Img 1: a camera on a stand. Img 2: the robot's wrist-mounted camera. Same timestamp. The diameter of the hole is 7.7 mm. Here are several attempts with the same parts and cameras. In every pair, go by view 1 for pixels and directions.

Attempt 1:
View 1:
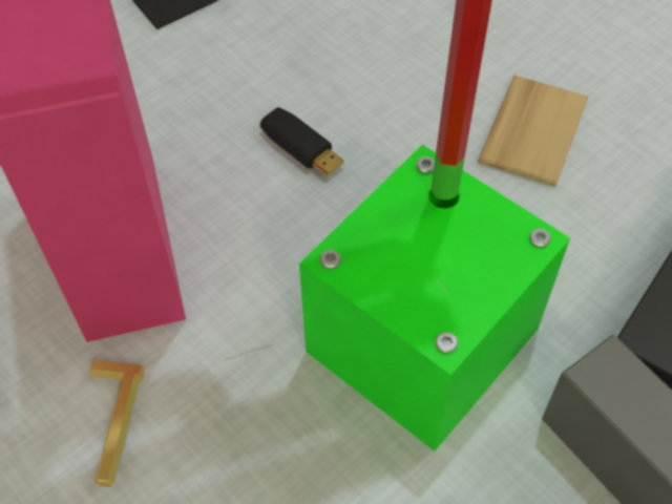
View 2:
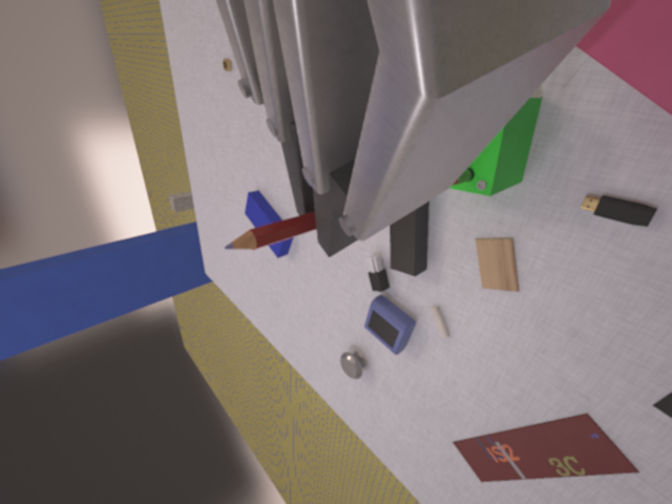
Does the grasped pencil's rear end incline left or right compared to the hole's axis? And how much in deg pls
0 degrees
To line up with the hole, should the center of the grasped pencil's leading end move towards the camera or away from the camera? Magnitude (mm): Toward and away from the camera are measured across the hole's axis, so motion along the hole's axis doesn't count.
0.0 mm
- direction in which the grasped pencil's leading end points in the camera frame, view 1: [0.01, 0.53, 0.85]

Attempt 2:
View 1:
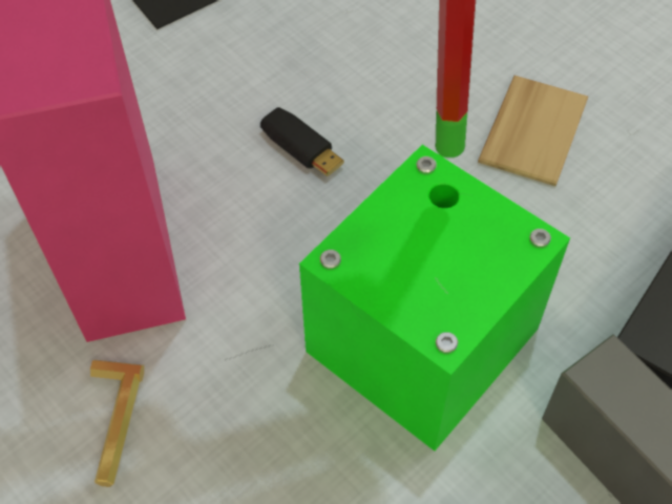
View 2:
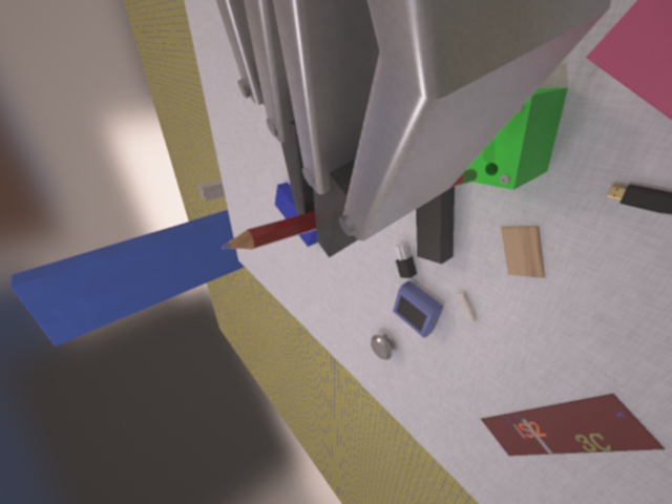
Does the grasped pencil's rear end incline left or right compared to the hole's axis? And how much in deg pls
left, 3 degrees
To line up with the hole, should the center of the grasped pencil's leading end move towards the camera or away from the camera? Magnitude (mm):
away, 1.4 mm
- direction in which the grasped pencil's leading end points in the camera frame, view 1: [0.08, 0.49, 0.87]

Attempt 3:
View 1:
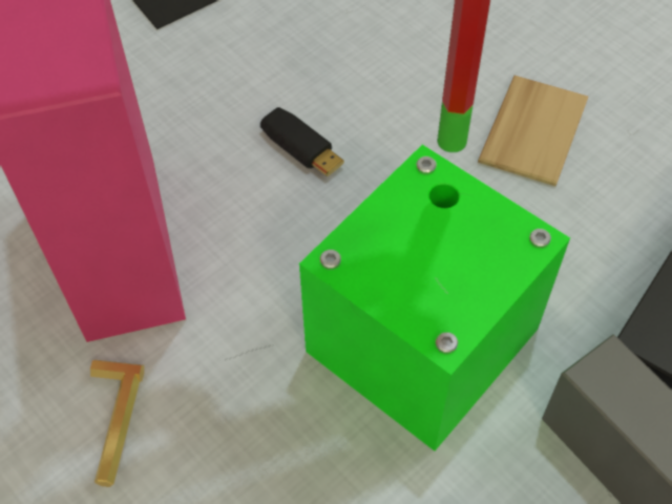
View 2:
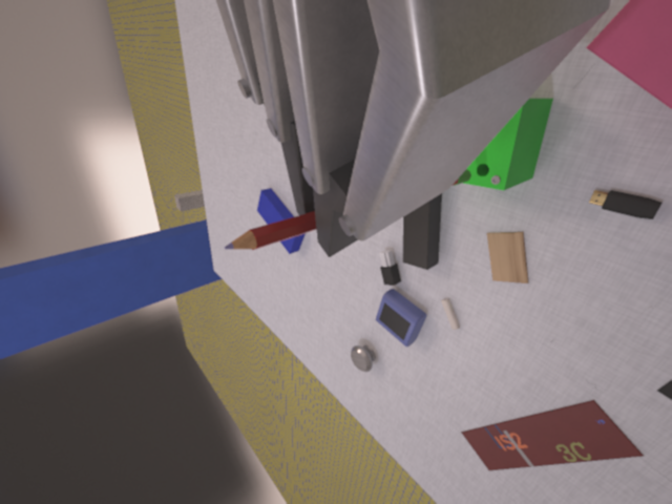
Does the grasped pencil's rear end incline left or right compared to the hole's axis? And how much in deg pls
0 degrees
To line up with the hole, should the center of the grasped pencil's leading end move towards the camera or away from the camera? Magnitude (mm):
0.0 mm
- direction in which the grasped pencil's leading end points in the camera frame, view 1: [0.02, 0.53, 0.84]
